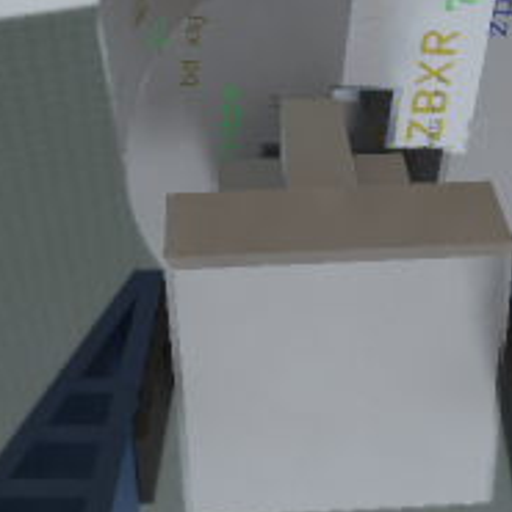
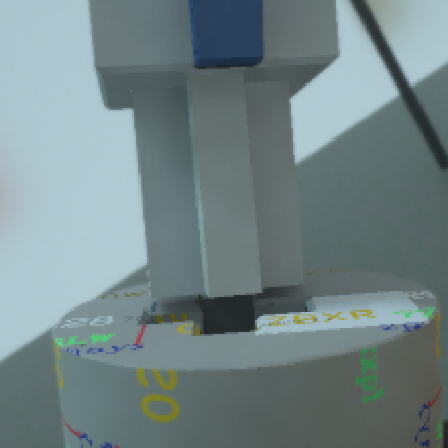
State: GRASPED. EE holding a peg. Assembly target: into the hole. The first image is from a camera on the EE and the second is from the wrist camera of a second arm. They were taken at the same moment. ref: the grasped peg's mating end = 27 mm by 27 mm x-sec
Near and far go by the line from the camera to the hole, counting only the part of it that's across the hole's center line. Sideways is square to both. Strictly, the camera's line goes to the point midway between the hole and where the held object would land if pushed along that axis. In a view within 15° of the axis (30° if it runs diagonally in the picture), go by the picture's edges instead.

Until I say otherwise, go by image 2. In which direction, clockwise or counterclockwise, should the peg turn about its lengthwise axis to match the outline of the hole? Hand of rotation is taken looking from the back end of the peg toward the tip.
clockwise
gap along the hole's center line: 2.0 mm
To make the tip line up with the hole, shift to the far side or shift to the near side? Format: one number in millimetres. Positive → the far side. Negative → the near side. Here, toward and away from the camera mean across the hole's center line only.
-7.1
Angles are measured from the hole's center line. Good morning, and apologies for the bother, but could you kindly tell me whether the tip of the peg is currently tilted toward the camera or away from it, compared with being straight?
Toward
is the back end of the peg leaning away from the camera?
yes
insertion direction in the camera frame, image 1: [-0.22, -0.55, 0.80]
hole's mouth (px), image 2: (227, 309)
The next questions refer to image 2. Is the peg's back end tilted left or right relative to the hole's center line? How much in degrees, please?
0°
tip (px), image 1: (310, 182)
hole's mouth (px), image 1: (353, 176)
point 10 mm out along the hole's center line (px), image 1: (369, 208)
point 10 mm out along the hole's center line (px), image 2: (222, 252)
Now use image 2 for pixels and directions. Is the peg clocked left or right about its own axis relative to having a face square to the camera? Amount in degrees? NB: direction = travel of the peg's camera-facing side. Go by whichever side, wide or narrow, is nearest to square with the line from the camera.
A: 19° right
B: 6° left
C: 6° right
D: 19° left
C
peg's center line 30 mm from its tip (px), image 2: (211, 120)
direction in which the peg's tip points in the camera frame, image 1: [-0.08, -0.56, 0.83]
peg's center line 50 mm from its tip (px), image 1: (339, 385)
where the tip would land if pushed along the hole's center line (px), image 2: (227, 300)
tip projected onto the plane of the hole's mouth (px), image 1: (308, 176)
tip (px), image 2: (226, 289)
